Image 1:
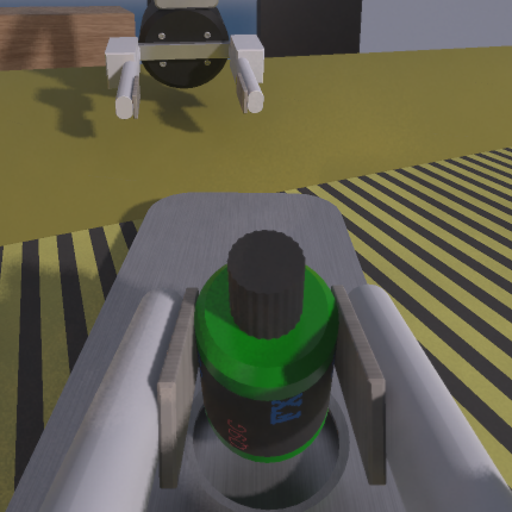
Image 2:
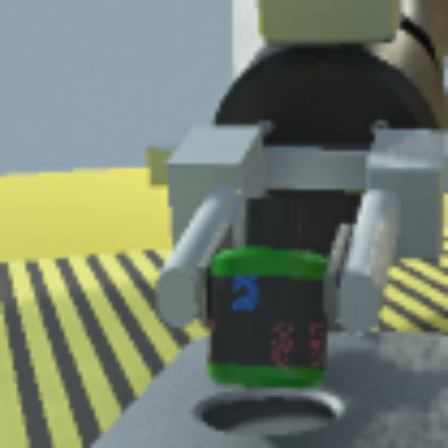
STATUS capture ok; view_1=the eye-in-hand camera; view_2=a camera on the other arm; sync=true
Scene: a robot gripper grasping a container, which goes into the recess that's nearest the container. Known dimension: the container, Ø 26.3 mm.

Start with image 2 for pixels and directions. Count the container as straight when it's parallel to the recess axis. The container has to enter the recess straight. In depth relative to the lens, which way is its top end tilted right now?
Away from the lens
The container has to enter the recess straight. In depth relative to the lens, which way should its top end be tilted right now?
Toward the lens
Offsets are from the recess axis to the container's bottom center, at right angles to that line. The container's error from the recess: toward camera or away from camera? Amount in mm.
Toward camera, 2 mm.
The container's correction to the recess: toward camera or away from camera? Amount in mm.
Away from camera, 2 mm.
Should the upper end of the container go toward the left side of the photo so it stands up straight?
Yes
